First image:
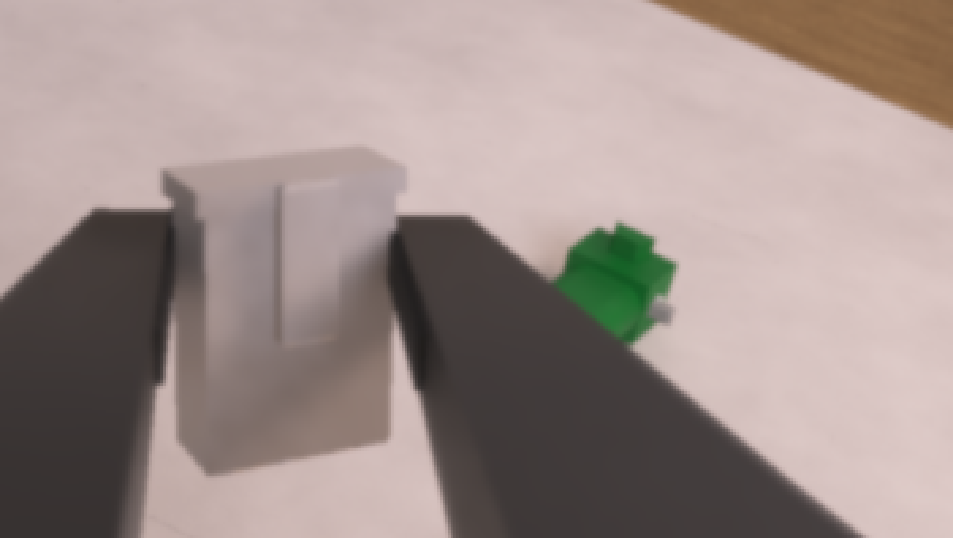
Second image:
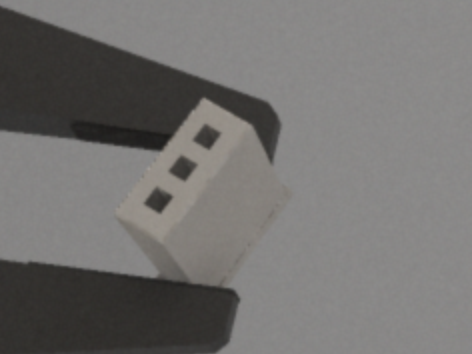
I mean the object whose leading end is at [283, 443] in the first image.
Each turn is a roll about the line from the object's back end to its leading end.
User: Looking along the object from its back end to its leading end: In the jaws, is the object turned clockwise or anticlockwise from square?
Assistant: Anticlockwise
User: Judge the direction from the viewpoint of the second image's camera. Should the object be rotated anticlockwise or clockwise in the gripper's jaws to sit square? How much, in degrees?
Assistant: Anticlockwise, 22.9 degrees
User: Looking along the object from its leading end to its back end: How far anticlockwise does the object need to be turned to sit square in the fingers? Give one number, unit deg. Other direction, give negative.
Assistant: 22.9
